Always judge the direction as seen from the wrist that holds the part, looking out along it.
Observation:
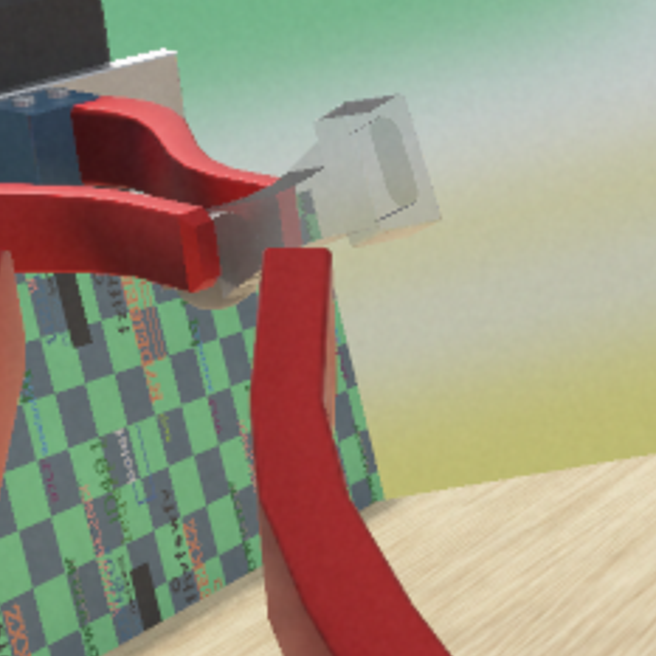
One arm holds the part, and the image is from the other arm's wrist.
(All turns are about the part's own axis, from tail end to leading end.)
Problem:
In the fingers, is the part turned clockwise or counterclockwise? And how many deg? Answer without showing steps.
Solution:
Counterclockwise, 6°
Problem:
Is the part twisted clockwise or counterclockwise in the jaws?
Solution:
Counterclockwise
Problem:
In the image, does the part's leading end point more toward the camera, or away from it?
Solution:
Toward
